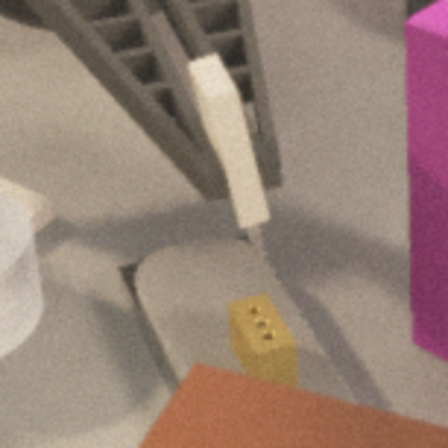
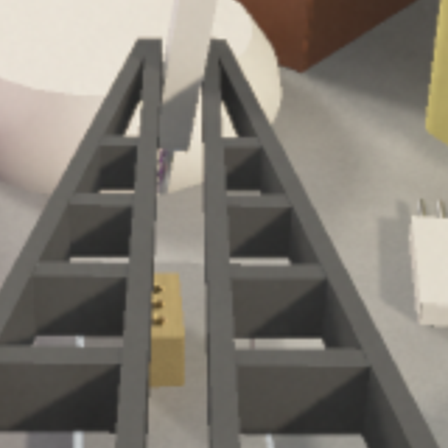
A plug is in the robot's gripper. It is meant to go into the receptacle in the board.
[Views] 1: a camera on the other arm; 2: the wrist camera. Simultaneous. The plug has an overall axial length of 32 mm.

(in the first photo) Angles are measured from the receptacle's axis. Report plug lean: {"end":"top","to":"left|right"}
{"end":"top","to":"left"}
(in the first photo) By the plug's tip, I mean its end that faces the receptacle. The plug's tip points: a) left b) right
b
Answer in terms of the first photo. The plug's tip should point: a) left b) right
a
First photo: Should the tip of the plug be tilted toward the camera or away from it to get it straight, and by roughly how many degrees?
Toward the camera, 2°
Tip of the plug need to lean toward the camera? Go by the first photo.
Yes
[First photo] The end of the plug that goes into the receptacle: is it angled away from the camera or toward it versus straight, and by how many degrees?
Away from the camera, 2°
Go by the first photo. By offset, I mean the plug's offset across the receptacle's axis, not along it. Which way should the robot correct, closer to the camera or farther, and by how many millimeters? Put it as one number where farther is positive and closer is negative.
+3.8 mm
